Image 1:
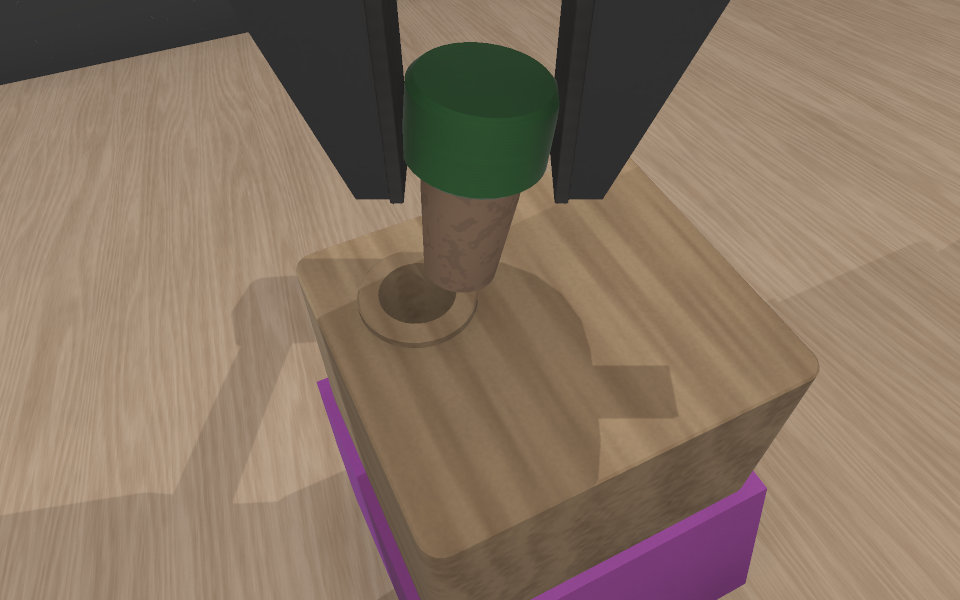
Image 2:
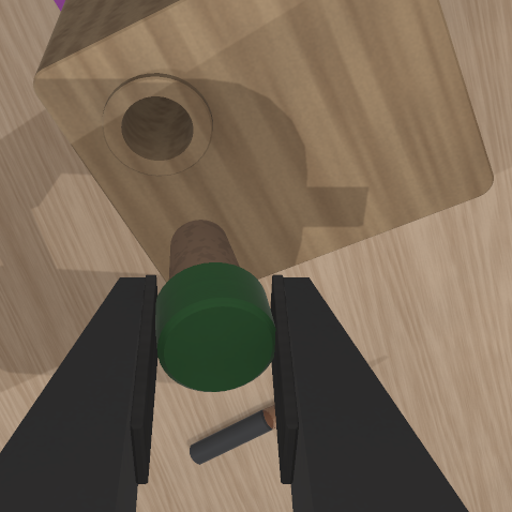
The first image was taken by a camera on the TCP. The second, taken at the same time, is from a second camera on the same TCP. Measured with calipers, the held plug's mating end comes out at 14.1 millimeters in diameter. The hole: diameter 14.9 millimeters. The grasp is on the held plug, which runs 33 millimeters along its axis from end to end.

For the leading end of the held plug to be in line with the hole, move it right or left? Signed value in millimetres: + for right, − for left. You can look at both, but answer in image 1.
-7.6

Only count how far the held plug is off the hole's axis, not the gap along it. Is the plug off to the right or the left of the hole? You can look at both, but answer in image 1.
It's off to the right.

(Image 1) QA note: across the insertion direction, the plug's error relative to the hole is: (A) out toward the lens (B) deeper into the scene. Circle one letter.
A

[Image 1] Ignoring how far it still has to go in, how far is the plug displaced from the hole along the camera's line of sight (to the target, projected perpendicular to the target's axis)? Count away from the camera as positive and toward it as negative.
-13.7 mm

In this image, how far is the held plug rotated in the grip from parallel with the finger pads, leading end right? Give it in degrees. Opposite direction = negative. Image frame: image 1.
-6.4

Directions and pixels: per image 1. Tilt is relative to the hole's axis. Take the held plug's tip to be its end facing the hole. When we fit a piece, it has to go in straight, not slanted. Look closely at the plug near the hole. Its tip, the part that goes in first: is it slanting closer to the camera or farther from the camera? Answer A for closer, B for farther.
A

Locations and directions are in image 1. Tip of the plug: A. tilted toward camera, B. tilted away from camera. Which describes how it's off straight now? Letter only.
A

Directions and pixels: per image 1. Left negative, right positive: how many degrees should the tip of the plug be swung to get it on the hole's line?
6.9°

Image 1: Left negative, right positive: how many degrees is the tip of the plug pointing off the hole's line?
-6.9°

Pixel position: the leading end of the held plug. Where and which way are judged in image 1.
(460, 266)

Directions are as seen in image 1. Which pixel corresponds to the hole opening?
(417, 292)

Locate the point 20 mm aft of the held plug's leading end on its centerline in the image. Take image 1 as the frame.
(473, 161)

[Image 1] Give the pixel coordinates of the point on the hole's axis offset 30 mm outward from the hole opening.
(404, 173)

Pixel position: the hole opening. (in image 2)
(157, 129)

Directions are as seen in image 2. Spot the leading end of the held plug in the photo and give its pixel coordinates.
(199, 244)

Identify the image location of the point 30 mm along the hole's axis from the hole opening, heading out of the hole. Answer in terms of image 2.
(147, 212)

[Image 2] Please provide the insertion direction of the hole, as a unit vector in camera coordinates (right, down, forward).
[0.00, -0.64, 0.77]

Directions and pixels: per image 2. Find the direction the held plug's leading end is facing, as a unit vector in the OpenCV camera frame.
[-0.11, -0.57, 0.82]

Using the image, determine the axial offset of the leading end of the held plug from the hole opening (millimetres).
22.4

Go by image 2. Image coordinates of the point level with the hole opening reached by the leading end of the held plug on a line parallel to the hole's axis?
(200, 182)

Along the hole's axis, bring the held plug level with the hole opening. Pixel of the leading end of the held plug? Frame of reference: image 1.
(462, 348)
